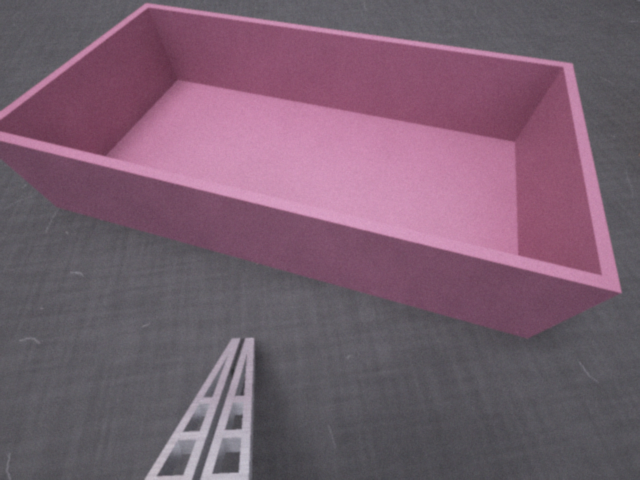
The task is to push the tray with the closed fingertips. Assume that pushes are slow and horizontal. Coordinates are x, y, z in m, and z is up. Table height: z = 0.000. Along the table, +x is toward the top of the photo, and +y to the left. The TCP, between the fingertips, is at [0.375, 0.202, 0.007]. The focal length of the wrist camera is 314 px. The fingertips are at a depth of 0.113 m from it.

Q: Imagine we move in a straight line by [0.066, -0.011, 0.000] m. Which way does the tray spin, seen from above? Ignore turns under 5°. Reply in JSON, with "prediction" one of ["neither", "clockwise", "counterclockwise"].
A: {"prediction": "neither"}
